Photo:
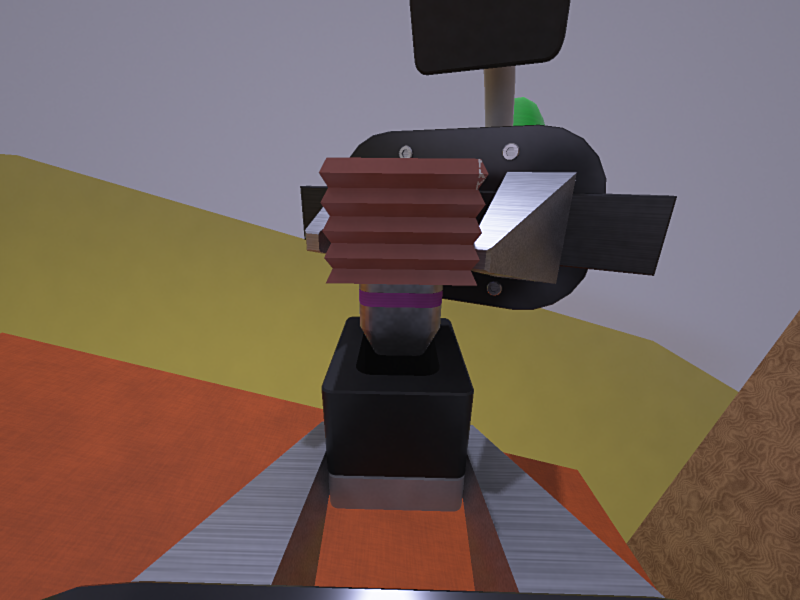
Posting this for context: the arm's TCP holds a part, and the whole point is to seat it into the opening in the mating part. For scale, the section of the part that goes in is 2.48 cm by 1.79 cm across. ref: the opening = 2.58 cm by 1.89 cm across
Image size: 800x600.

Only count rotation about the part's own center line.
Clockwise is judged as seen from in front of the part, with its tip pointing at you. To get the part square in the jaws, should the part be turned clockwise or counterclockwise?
counterclockwise
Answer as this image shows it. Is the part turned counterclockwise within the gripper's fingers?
yes
